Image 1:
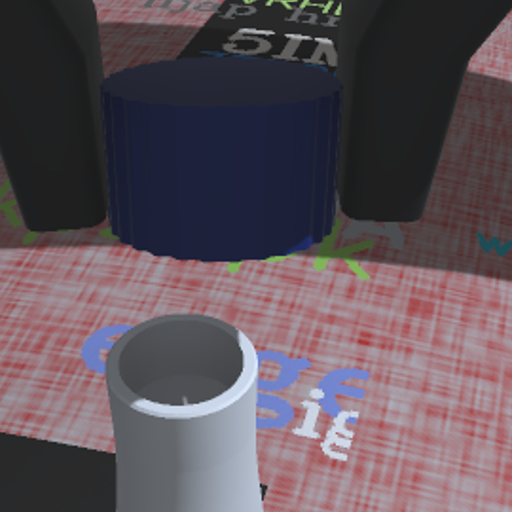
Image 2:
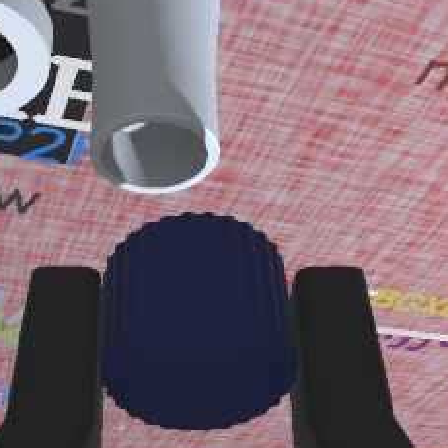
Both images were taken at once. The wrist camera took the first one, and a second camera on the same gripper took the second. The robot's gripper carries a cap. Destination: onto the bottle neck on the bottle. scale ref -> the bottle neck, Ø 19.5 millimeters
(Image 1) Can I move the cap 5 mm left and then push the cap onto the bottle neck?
No. Swing the cap's back end 13 degrees towards the camera, pivoting on its leading end. Then make that move, and slide it straight on.
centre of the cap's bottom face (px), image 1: [221, 218]
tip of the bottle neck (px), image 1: [181, 360]
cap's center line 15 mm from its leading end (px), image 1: [221, 90]
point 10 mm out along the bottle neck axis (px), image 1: [178, 301]
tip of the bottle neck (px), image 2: [154, 156]
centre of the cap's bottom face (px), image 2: [194, 280]
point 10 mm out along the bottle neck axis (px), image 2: [155, 211]
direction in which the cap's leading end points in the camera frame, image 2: [-0.02, -0.66, 0.75]
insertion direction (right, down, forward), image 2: [-0.02, -0.82, 0.58]
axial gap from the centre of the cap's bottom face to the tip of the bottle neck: 22 mm
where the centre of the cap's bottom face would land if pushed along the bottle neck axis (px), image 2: [189, 153]
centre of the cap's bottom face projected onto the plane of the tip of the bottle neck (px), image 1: [222, 357]
